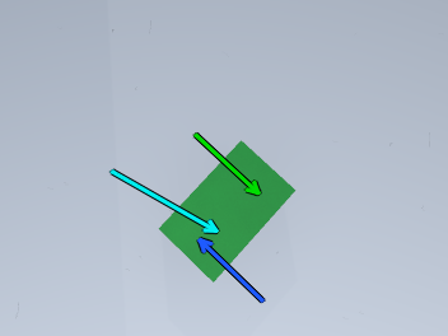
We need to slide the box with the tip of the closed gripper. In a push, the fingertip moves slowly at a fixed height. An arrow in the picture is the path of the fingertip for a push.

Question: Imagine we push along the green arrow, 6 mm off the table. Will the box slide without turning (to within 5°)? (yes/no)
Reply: no
